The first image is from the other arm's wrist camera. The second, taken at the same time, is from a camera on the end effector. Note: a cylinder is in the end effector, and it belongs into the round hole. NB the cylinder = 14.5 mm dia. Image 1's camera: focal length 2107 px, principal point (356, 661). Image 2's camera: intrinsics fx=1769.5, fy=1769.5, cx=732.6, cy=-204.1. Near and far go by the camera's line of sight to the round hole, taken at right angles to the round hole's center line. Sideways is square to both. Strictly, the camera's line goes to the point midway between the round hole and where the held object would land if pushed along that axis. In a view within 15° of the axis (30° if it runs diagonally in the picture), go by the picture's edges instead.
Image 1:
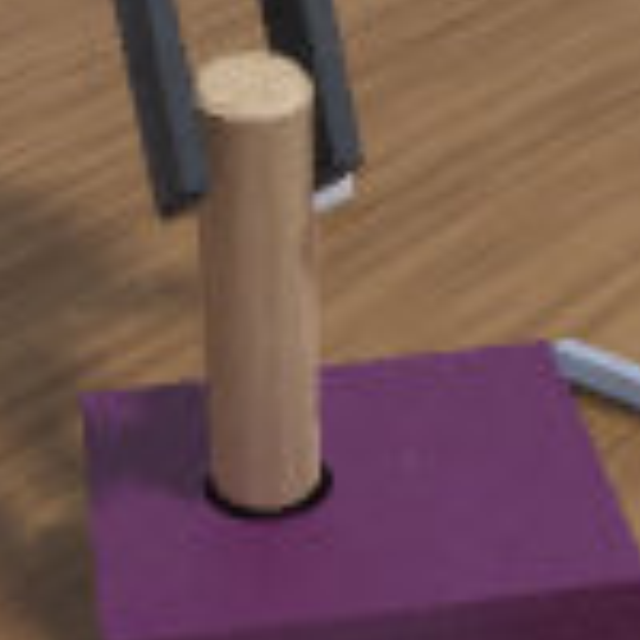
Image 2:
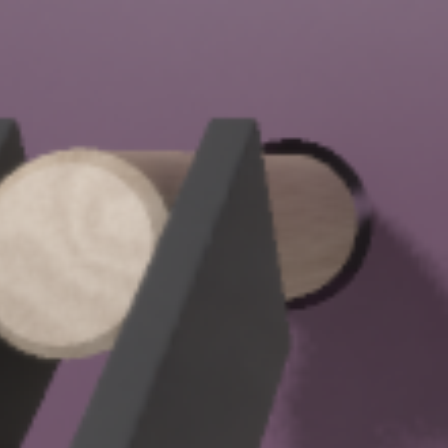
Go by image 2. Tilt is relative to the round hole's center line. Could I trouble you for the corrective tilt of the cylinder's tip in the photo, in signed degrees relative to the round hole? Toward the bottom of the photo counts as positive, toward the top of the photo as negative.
-6.2°
